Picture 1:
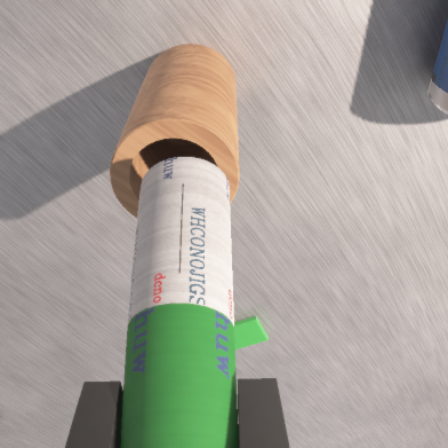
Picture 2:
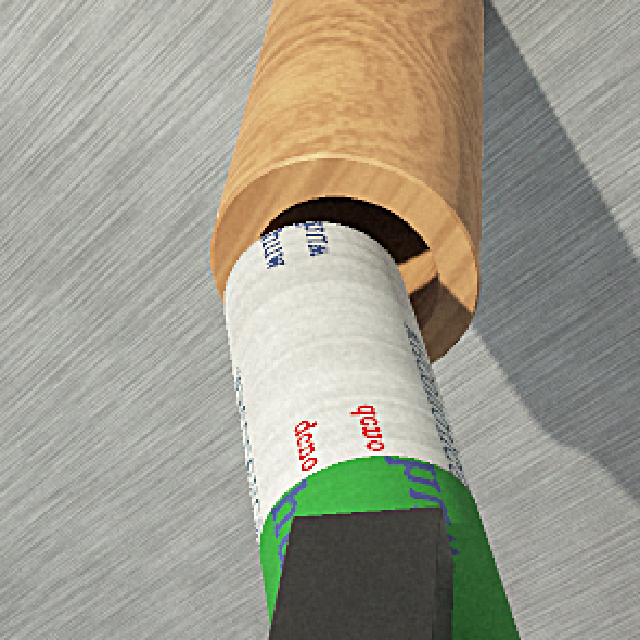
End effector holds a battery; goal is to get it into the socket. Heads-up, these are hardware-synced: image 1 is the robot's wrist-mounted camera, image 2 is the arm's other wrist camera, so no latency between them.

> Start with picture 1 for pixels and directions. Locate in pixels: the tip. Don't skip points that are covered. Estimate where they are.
[185, 188]

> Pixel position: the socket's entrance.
[174, 178]

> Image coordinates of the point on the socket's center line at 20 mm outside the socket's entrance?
[167, 222]

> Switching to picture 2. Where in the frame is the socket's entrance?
[347, 280]

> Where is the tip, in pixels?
[316, 303]

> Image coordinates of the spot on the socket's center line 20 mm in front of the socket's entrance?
[332, 388]

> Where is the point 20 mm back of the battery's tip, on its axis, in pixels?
[341, 411]

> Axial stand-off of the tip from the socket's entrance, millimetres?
9 mm

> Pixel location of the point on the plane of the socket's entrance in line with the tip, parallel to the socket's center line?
[323, 257]

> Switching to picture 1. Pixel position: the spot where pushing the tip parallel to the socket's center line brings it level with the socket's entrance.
[187, 170]

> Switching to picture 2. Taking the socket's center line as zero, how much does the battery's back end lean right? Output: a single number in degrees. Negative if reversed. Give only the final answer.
13

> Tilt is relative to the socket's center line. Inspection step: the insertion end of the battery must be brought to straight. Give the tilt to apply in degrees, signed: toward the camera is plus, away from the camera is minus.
6°

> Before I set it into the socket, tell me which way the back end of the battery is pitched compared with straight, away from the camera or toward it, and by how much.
Toward the camera by 6°

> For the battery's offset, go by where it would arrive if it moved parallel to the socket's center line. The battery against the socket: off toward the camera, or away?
toward the camera

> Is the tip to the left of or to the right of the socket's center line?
Left

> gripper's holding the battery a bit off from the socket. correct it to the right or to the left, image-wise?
to the right

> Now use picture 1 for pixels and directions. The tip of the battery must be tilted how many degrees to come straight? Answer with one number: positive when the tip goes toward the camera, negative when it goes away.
-13°
